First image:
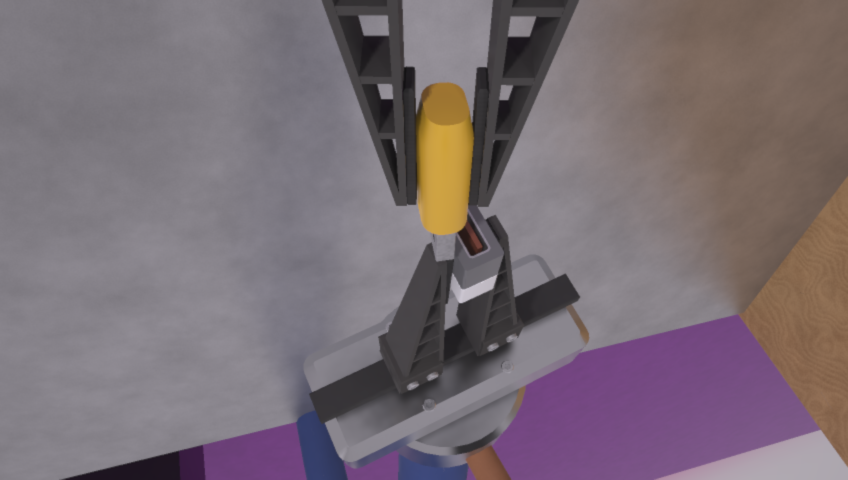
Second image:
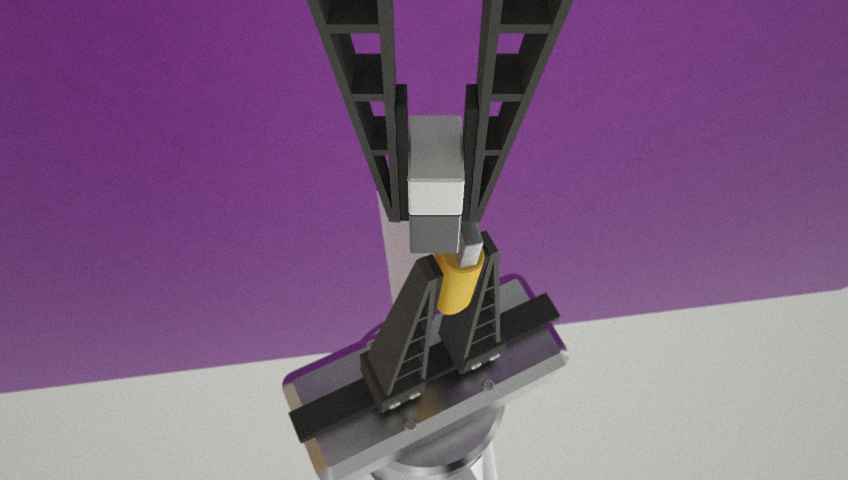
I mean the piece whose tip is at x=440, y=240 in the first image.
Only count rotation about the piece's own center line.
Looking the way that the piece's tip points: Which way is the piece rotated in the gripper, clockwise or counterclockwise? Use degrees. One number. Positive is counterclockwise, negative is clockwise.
+11

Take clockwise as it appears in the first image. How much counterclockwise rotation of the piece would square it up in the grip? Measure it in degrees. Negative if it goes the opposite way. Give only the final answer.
-11

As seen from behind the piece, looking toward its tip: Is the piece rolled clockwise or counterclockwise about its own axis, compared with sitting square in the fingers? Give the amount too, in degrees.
counterclockwise, 11 degrees

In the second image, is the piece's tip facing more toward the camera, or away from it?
toward
